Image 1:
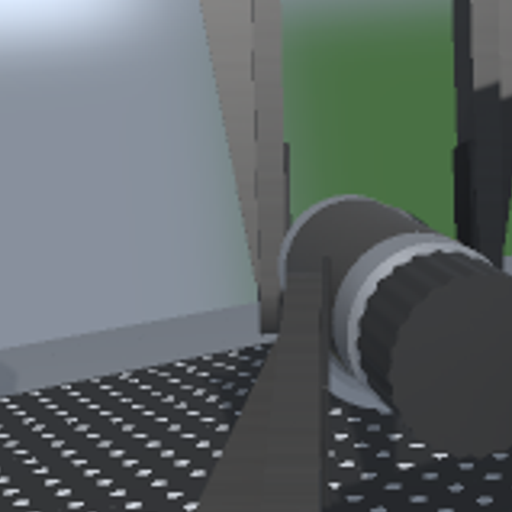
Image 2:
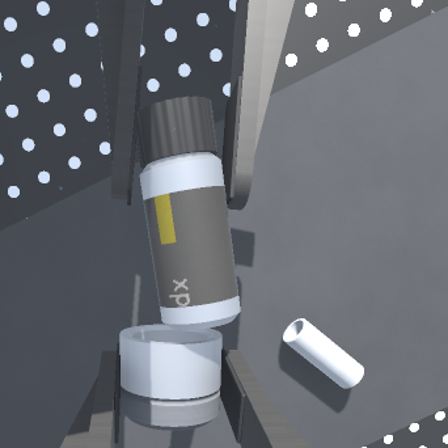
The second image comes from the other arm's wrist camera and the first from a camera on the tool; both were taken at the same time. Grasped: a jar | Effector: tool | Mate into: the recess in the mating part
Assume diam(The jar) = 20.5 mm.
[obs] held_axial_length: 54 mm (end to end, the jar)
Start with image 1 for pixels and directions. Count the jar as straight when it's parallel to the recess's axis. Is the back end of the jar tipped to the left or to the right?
right
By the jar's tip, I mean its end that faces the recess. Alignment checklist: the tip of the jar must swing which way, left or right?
right
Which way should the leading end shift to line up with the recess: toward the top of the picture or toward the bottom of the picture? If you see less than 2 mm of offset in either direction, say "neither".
Down
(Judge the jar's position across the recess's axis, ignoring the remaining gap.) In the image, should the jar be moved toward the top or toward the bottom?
Bottom
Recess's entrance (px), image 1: (387, 317)
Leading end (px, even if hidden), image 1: (343, 261)
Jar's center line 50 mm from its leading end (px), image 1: (466, 356)
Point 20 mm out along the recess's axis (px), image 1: (408, 354)
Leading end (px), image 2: (201, 322)
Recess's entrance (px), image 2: (170, 333)
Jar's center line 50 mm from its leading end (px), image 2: (173, 126)
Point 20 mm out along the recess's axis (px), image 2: (171, 262)
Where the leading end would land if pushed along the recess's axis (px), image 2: (201, 340)
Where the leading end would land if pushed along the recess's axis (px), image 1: (340, 255)
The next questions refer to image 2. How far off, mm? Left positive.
-8 mm
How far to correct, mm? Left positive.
8 mm
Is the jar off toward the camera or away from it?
toward
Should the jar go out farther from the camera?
Yes
